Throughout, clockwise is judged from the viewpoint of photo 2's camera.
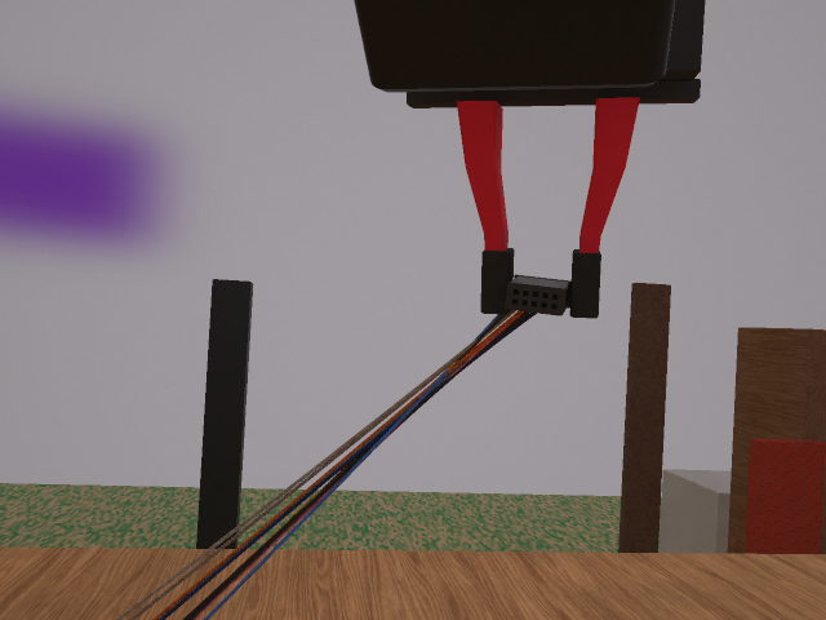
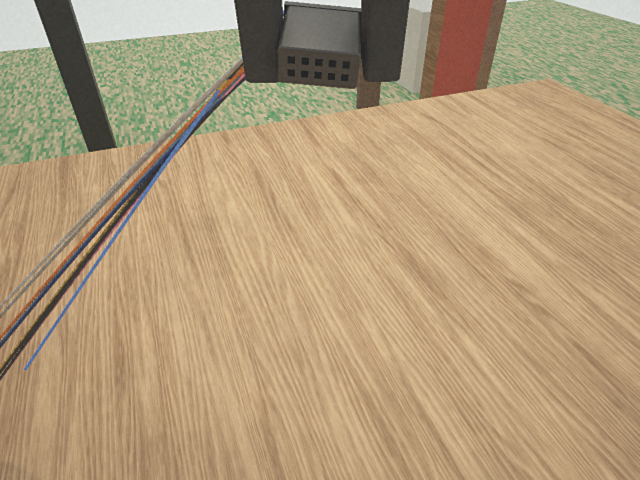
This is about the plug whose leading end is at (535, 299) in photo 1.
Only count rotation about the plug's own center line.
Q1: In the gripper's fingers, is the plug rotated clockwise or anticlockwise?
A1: Clockwise
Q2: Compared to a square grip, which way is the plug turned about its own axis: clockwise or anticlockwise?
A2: Clockwise
